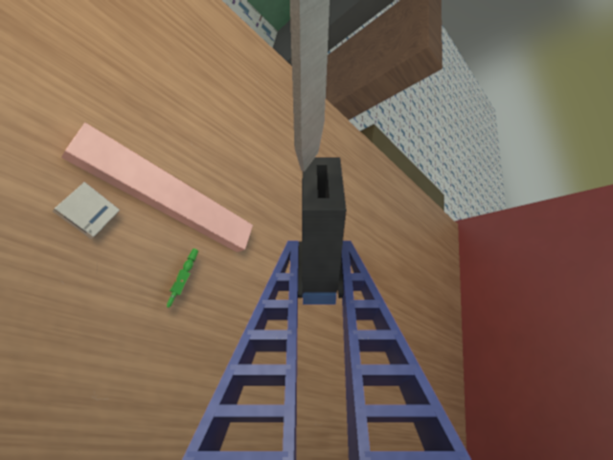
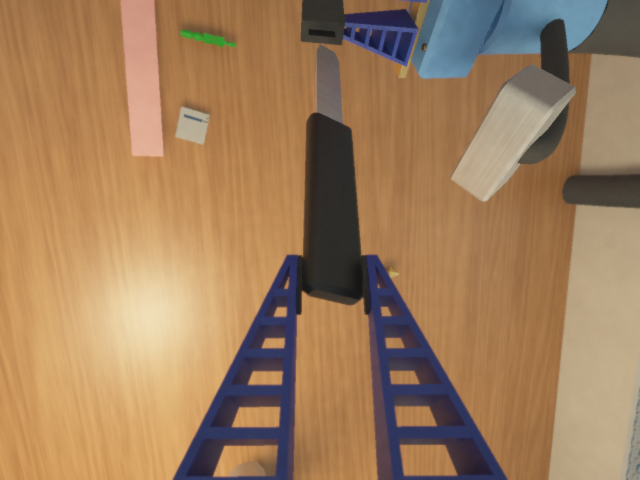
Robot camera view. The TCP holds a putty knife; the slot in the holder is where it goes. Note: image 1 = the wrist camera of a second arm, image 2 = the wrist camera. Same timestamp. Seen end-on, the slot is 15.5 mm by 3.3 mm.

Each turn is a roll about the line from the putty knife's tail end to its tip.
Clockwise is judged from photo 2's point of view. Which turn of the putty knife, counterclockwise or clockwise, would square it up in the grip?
counterclockwise
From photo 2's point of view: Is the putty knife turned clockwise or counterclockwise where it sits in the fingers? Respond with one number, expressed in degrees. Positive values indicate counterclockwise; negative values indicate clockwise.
-30
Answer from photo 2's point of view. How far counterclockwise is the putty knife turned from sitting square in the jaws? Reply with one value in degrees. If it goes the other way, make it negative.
-30
